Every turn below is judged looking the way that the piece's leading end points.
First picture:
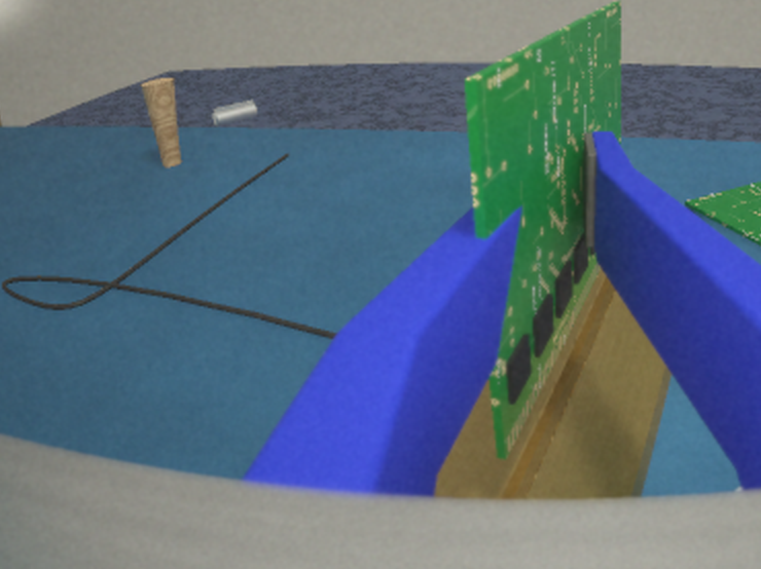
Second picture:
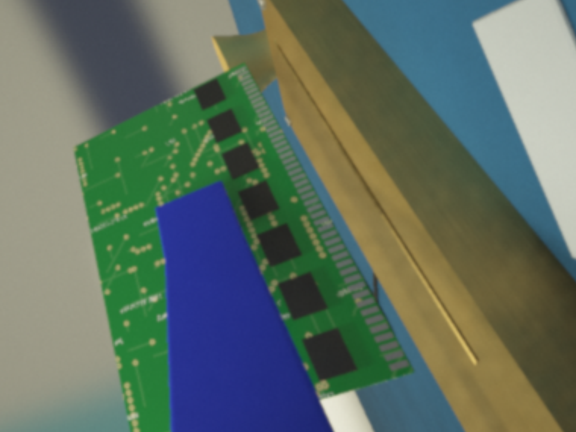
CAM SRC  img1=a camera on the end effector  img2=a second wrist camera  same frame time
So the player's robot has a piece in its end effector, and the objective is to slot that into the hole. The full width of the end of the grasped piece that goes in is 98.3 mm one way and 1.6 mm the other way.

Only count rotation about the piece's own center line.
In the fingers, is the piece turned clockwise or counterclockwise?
Clockwise

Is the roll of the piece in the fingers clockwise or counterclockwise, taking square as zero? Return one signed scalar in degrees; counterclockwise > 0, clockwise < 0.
-17
